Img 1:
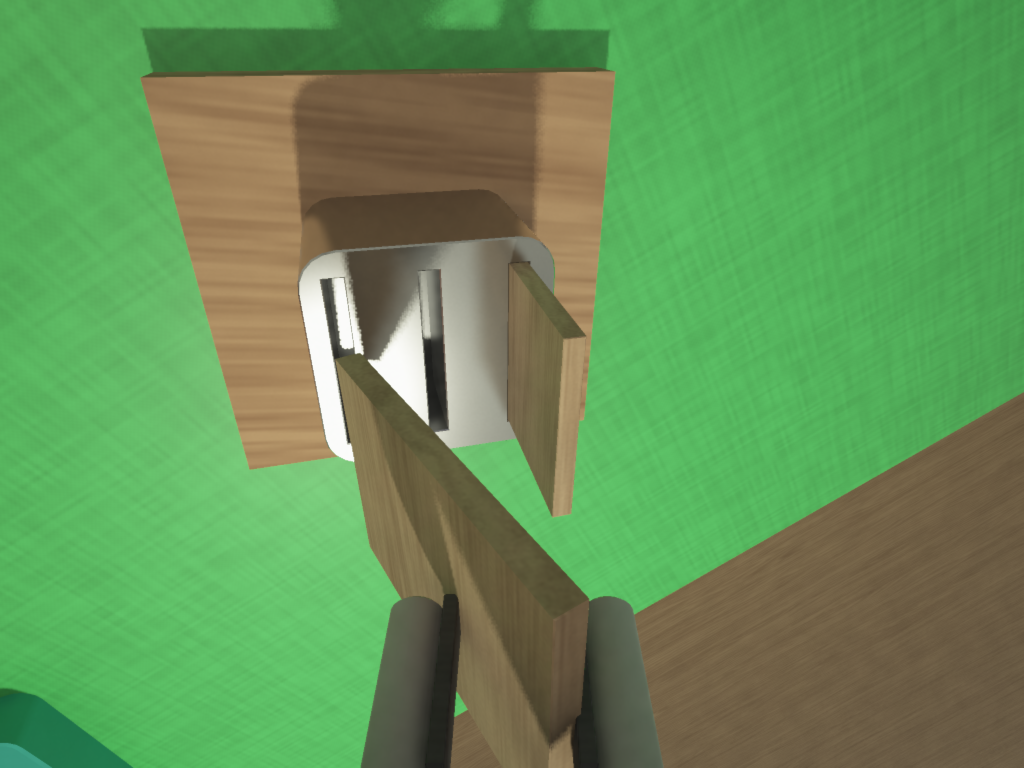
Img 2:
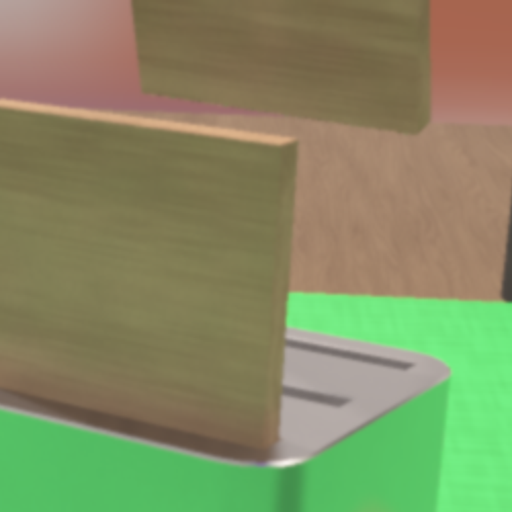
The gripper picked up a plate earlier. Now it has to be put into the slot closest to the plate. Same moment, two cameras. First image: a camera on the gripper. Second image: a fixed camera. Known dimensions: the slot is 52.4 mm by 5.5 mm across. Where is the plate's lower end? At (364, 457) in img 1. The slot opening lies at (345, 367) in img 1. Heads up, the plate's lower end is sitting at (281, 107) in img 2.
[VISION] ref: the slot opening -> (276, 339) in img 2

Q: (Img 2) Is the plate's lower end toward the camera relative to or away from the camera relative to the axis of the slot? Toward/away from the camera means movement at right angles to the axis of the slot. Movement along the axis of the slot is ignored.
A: toward

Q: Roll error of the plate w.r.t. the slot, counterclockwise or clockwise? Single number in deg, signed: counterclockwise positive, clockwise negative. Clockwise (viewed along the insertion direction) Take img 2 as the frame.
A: 0.9

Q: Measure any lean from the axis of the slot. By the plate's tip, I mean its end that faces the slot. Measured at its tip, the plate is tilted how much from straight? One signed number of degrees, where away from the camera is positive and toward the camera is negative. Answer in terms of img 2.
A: +16.7°

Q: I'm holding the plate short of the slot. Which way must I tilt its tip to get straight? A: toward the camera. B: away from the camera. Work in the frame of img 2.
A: A

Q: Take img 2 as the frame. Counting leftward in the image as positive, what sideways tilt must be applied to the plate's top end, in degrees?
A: -6.6°

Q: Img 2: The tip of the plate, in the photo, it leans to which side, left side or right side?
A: right
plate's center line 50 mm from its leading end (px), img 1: (475, 612)
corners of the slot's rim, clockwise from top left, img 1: (321, 280), (343, 278), (366, 441), (348, 444)
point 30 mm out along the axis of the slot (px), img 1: (350, 429)
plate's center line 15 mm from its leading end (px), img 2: (275, 22)
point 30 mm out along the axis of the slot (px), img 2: (287, 170)
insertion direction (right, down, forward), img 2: [-0.02, 0.92, 0.40]
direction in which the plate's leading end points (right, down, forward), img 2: [0.12, 0.77, 0.63]
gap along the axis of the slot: 41 mm
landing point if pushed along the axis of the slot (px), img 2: (266, 342)
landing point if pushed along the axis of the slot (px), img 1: (356, 367)

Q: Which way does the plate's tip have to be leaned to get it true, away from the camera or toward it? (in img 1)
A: Toward
